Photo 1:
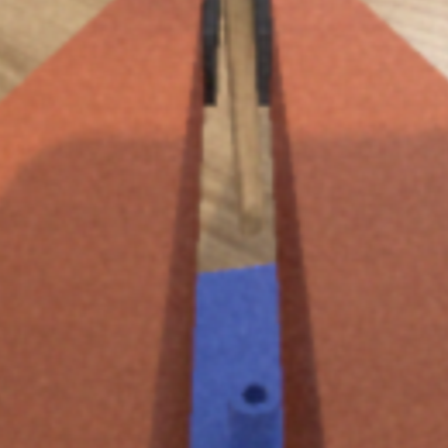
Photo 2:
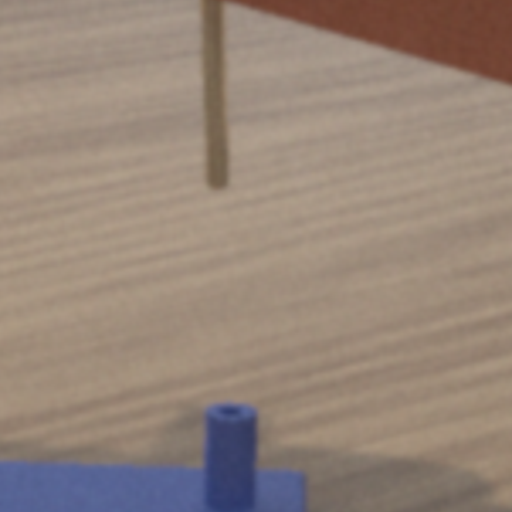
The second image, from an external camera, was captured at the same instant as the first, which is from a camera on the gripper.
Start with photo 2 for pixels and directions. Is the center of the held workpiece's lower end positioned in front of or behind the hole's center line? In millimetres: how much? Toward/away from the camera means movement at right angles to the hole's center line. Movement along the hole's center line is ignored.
in front, 0.3 mm
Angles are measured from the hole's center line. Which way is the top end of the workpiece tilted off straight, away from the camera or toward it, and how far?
Toward the camera, 3 degrees
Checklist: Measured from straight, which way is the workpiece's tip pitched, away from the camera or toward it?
The tip is pitched 3° away from the camera.
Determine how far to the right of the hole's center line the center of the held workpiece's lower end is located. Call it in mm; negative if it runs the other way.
-3.7
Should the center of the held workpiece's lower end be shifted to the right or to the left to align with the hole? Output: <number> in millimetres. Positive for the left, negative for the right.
-3.7
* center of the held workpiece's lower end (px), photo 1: [251, 228]
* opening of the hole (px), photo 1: [254, 394]
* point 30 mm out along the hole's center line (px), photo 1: [256, 305]
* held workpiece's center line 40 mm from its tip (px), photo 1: [239, 33]
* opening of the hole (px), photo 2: [231, 411]
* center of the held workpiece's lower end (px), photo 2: [217, 186]
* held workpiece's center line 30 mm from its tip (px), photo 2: [213, 37]
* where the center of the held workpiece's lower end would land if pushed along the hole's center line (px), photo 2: [212, 411]
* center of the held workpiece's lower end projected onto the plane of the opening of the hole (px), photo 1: [249, 380]
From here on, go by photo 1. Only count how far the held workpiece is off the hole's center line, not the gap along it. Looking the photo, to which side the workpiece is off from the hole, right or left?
Left
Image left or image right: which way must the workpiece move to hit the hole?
Image right
